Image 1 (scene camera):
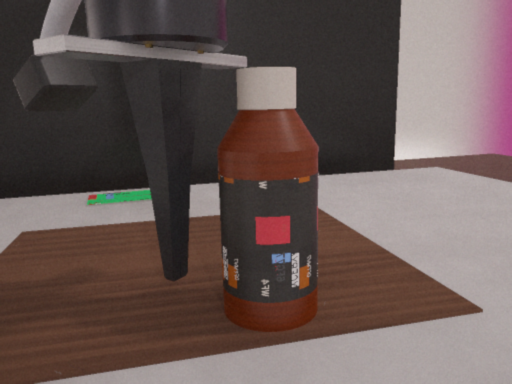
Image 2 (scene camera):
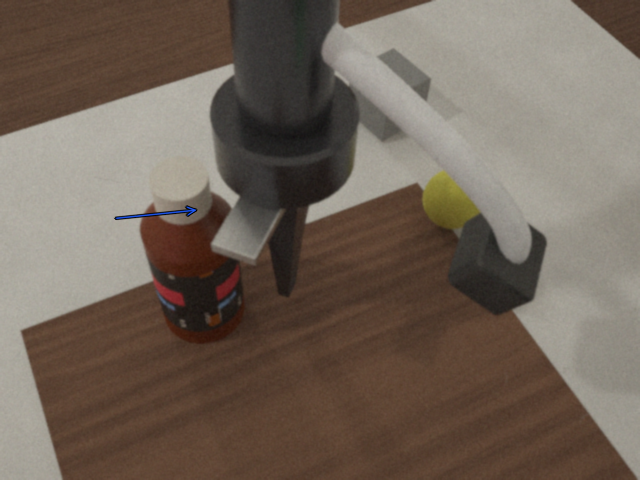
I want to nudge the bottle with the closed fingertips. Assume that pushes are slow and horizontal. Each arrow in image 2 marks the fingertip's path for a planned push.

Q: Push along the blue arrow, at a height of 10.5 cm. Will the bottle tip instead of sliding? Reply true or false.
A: true

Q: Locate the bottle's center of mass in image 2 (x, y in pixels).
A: [195, 260]
